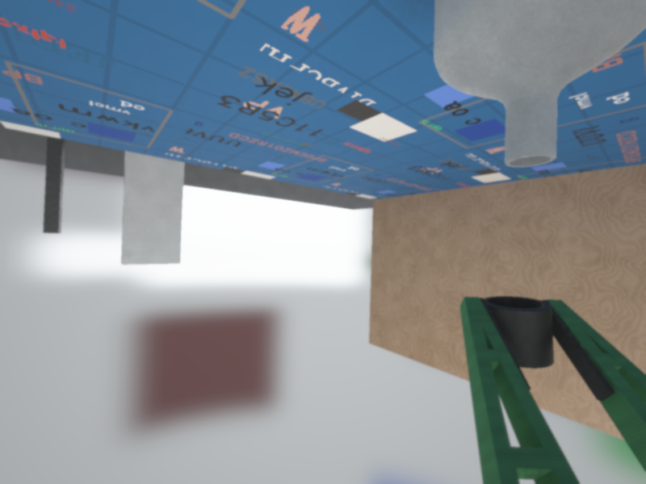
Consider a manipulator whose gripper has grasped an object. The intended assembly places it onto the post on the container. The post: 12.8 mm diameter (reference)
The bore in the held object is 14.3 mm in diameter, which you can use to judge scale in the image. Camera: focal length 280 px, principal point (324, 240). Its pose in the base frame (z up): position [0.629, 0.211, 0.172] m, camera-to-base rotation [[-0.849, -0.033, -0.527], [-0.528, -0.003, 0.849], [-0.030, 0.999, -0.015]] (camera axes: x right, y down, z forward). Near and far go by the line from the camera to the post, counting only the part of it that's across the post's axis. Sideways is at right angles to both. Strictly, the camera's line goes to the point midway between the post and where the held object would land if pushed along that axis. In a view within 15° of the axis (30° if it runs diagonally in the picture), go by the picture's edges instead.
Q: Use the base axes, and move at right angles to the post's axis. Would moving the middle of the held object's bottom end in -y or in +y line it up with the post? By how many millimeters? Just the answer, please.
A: -y, 2.4 mm
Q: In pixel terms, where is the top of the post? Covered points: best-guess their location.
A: (529, 161)
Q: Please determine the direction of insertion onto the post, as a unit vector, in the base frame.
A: [0.00, 0.00, -1.00]
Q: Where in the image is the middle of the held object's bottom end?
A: (514, 302)
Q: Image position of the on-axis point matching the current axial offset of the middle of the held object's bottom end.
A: (526, 303)
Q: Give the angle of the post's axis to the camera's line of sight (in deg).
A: 75 degrees
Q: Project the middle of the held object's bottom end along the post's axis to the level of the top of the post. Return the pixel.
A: (517, 161)
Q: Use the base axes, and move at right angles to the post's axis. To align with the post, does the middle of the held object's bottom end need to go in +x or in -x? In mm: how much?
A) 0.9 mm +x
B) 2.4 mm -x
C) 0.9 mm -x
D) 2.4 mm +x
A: B
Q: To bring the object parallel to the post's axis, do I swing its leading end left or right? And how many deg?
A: Right, 3 degrees
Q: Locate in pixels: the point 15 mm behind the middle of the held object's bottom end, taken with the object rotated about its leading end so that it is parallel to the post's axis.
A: (513, 351)
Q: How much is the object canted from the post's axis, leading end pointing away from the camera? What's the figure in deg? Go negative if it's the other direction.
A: -4
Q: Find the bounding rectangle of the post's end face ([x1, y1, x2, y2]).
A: [504, 154, 556, 167]
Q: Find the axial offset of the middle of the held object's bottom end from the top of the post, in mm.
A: 43.6 mm
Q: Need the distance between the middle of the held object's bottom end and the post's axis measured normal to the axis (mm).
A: 3.4 mm
